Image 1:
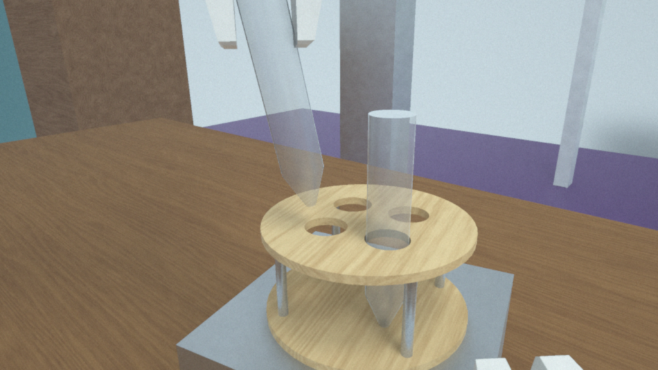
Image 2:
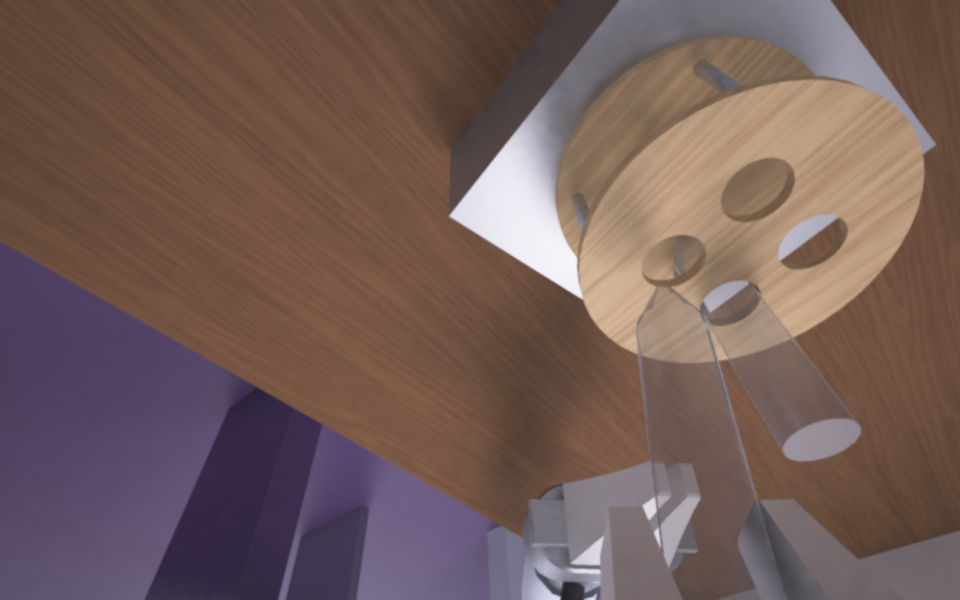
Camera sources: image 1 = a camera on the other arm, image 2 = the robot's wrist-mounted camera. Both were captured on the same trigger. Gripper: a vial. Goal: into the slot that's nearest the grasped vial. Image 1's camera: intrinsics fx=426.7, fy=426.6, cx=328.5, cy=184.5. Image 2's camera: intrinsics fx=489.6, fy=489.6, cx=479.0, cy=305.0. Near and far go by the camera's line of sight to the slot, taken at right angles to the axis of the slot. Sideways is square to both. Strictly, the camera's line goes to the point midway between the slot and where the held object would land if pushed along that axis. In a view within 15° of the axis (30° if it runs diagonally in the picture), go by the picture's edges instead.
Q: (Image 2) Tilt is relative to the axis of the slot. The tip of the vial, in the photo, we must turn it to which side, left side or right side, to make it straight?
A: left
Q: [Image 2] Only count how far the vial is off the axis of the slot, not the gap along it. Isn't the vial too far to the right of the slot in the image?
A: No
